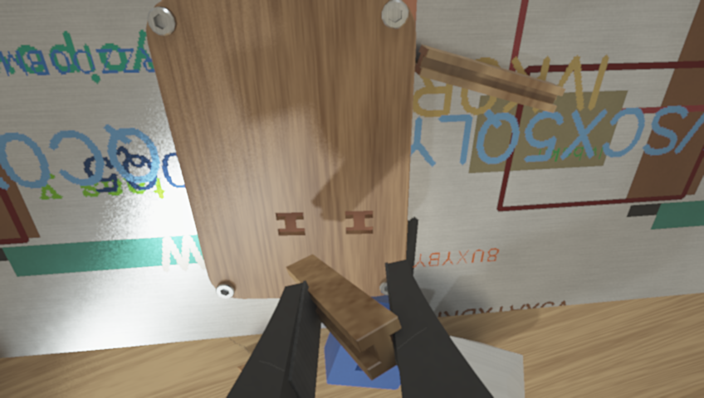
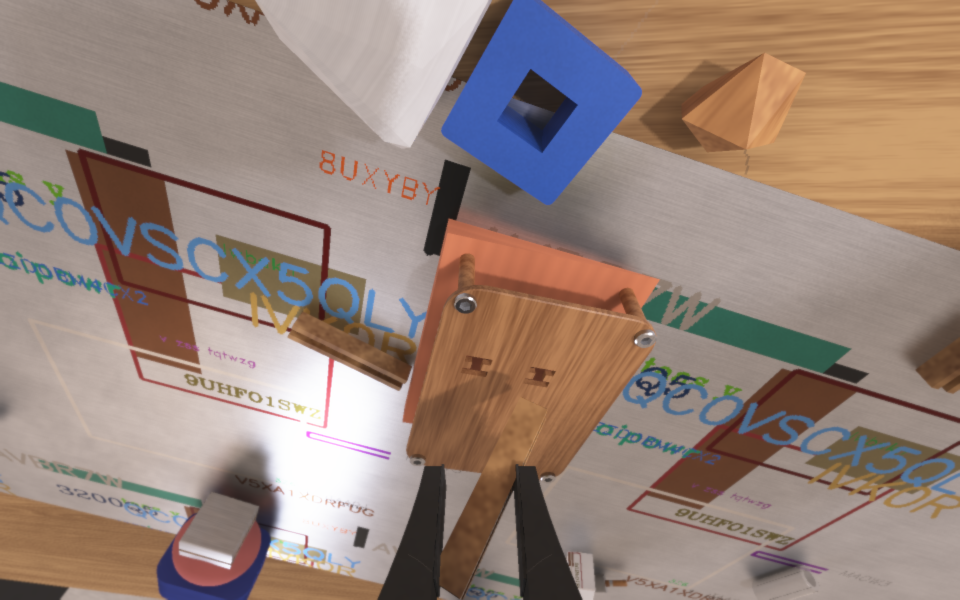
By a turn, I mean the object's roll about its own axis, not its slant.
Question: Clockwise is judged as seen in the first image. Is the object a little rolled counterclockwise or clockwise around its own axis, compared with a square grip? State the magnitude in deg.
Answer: Counterclockwise, 4°
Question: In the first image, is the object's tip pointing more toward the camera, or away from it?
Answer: Away
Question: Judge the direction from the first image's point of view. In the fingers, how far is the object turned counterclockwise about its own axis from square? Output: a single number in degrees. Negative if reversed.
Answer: +4
